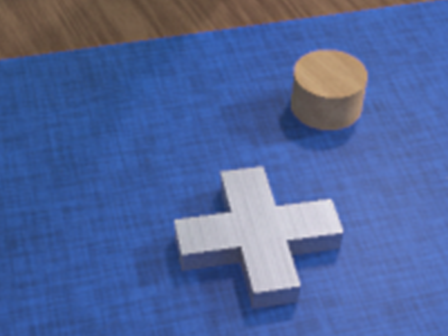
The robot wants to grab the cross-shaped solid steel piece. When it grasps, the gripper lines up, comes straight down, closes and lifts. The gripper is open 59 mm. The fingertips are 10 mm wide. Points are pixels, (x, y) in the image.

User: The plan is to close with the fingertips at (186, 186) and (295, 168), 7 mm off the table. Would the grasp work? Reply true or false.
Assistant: true
